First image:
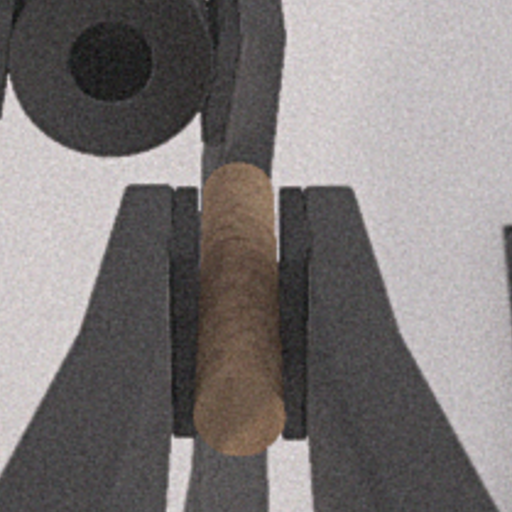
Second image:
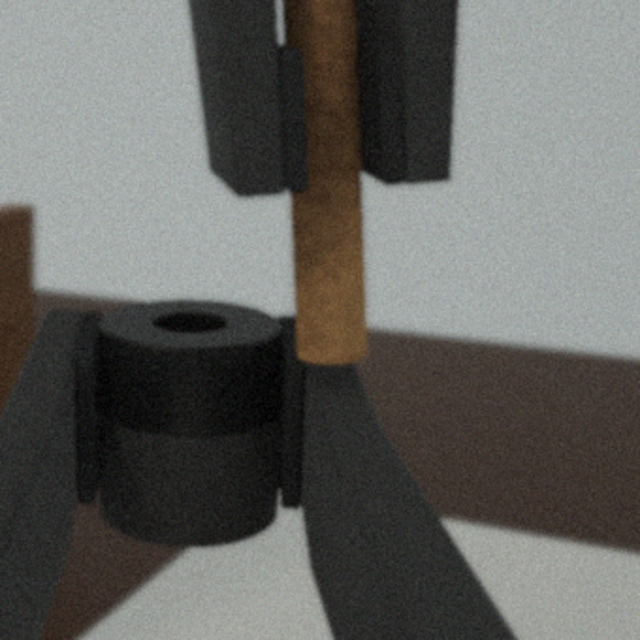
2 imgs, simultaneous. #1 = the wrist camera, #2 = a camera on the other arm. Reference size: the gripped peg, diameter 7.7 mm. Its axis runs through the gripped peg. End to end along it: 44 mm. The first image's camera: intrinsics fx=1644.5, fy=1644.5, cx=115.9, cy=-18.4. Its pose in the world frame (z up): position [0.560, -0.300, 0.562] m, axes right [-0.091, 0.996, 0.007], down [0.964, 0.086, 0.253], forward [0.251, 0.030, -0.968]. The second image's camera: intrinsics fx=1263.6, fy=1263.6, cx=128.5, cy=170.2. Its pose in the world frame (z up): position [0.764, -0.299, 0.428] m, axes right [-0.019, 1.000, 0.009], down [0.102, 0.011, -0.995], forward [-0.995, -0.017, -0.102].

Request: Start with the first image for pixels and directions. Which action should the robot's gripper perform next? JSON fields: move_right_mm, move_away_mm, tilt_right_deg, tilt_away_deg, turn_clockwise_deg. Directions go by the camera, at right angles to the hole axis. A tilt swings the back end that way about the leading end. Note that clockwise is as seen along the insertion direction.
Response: {"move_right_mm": -12.6, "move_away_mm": -16.3, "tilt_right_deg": 4, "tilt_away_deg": 0, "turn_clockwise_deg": 0}
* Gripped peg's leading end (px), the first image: (238, 194)
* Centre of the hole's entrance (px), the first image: (111, 63)
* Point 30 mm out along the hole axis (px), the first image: (109, 180)
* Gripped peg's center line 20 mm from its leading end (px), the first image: (238, 282)
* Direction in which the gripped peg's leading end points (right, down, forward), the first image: [0.07, -0.31, 0.95]
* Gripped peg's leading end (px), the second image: (332, 353)
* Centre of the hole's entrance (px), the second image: (190, 321)
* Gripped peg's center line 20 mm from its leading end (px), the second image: (325, 175)
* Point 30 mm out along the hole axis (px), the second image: (192, 75)
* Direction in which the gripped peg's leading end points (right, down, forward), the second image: [0.06, 0.98, 0.16]
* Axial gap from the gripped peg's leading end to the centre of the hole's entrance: 0.4 mm
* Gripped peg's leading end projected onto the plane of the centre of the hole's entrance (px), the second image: (332, 356)
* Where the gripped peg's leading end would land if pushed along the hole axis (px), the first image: (238, 193)
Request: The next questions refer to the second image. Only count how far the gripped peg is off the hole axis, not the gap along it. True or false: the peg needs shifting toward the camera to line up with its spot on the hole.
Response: False
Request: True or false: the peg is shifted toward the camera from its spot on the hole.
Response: True
